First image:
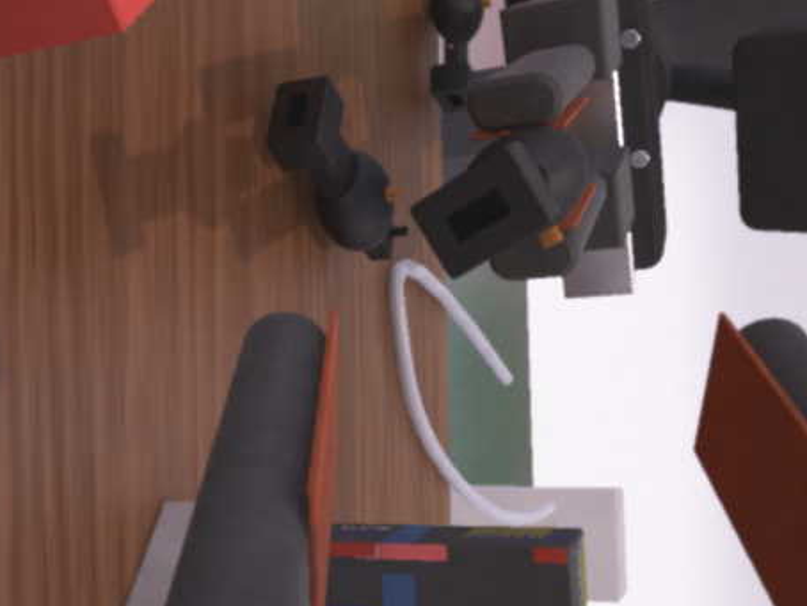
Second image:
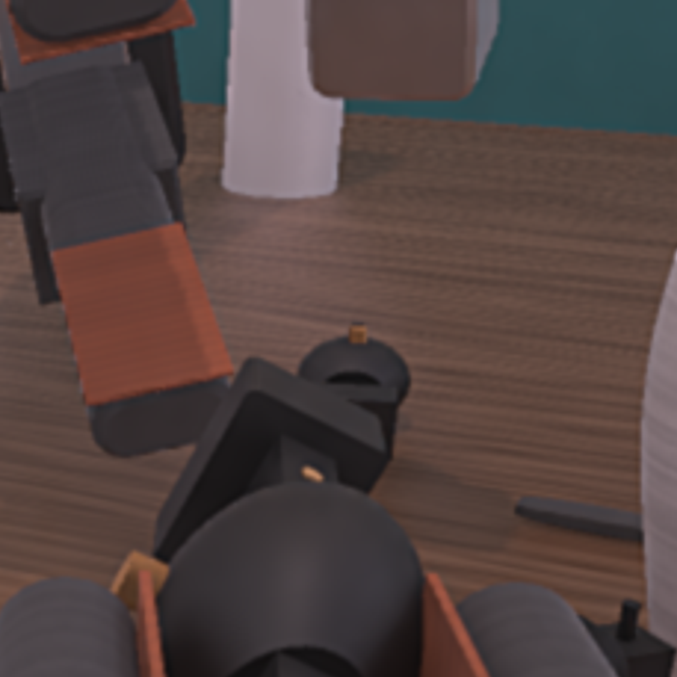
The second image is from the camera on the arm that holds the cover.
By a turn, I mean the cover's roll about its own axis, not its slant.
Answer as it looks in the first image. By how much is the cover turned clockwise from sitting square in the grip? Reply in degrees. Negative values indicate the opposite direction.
-25
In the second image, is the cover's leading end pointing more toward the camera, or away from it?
away
